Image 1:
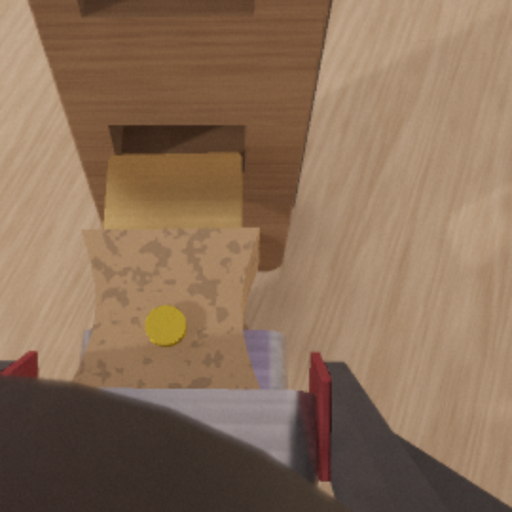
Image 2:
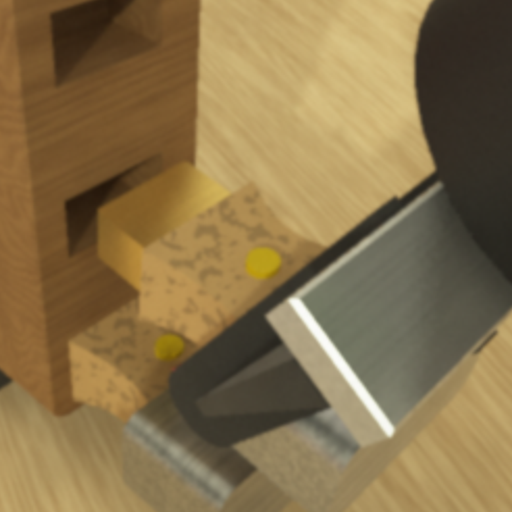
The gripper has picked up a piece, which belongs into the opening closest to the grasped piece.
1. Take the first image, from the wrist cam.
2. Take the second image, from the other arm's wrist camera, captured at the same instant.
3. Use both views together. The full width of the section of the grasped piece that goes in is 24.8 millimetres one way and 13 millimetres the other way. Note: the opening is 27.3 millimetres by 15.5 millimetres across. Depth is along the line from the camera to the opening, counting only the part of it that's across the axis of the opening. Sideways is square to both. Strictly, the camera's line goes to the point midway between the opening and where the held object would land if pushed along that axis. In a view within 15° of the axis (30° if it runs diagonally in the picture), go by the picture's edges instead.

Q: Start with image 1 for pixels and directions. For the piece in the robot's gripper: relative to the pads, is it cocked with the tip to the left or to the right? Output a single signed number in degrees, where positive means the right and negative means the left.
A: 0

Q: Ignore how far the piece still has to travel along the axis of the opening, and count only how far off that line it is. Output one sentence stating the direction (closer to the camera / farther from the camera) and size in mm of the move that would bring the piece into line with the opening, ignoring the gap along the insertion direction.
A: Move it 3.6 mm farther from the camera.

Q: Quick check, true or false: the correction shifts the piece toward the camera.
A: False

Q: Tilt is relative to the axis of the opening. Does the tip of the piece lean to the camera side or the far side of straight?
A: It leans to the camera side, by 6°.

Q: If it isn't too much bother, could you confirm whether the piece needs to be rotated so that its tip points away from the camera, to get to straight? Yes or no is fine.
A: Yes
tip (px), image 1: [178, 170]
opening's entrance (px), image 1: [180, 149]
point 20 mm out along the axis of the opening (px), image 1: [175, 234]
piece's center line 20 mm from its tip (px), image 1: [174, 266]
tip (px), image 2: [140, 206]
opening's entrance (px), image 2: [116, 204]
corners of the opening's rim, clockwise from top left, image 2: [64, 201], [162, 151], [161, 206], [68, 258]
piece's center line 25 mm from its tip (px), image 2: [224, 270]
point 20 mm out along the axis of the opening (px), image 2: [179, 246]
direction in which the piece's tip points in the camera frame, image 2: [-0.74, -0.53, 0.41]
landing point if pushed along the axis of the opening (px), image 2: [116, 190]
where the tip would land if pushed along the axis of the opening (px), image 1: [179, 138]
